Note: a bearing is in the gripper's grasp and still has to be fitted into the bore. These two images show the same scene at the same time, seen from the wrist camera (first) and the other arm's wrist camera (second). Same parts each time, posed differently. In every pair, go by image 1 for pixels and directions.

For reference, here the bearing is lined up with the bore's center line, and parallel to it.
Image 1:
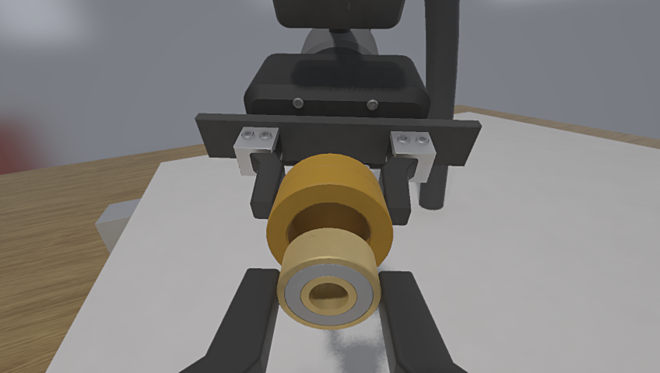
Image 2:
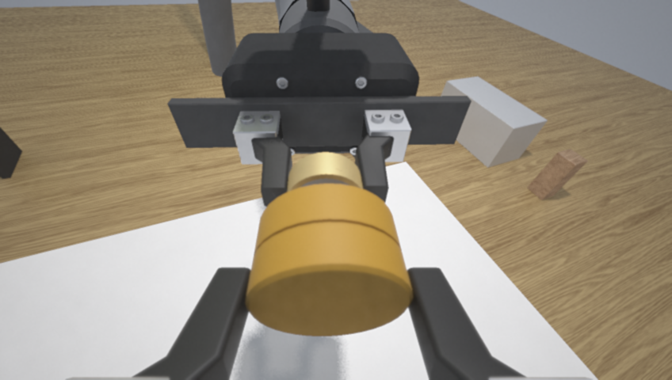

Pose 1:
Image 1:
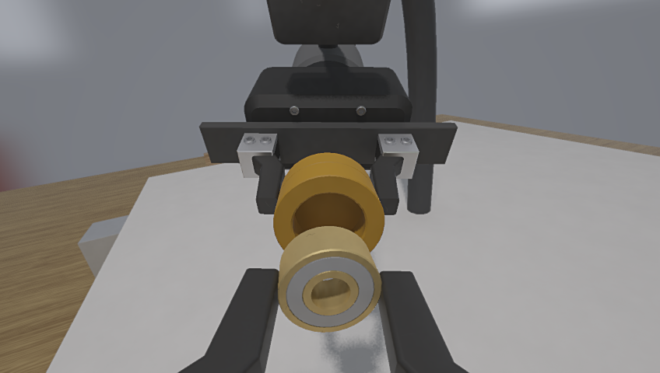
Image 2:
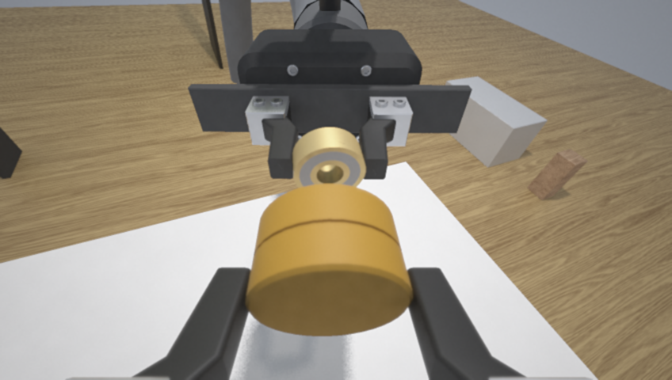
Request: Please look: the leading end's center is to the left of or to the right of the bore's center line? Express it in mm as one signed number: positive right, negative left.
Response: -1.9
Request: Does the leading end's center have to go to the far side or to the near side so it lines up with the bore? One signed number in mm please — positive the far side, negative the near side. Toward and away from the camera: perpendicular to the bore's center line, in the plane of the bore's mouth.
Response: 2.1
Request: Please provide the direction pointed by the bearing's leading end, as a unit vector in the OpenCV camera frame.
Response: [-0.11, -0.36, 0.93]
